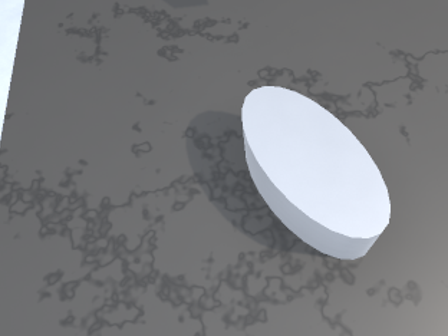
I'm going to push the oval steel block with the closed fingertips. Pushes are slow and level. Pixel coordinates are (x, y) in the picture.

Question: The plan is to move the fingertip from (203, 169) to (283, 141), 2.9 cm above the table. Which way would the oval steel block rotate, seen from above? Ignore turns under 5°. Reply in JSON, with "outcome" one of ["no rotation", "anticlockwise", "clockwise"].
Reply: {"outcome": "clockwise"}
